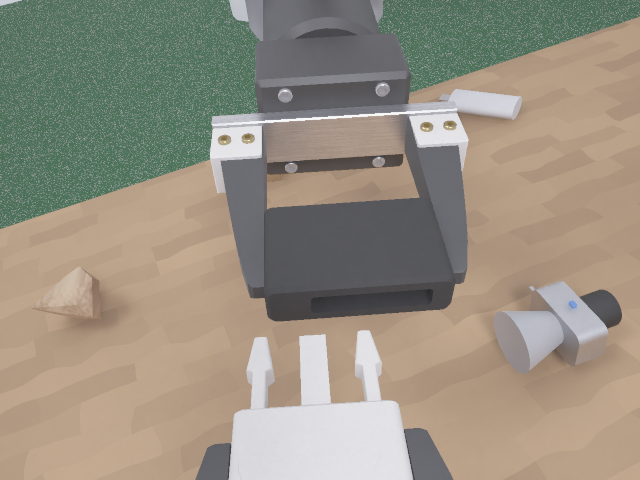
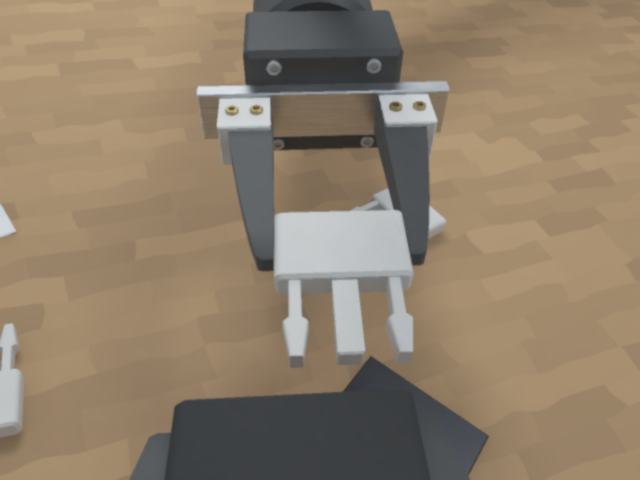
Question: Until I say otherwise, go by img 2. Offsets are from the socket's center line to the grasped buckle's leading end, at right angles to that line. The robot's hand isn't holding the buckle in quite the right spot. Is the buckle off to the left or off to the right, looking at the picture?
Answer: It's off to the right.
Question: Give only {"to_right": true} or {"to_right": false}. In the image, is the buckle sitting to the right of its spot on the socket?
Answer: {"to_right": true}
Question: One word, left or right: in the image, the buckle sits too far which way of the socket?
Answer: right
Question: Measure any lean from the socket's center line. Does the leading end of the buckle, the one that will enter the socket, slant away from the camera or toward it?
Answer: away
